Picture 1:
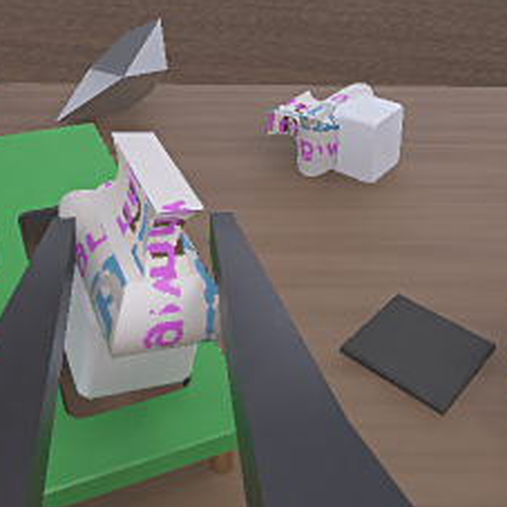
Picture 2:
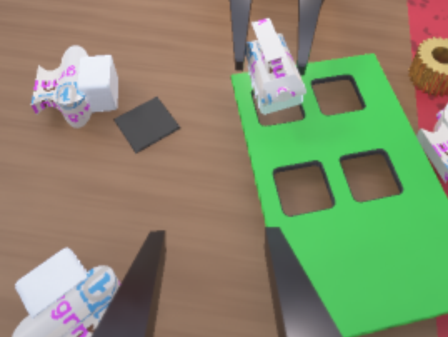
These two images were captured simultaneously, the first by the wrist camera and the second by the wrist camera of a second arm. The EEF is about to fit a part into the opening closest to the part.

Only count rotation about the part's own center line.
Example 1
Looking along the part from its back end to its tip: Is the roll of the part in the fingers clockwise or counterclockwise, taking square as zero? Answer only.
Counterclockwise
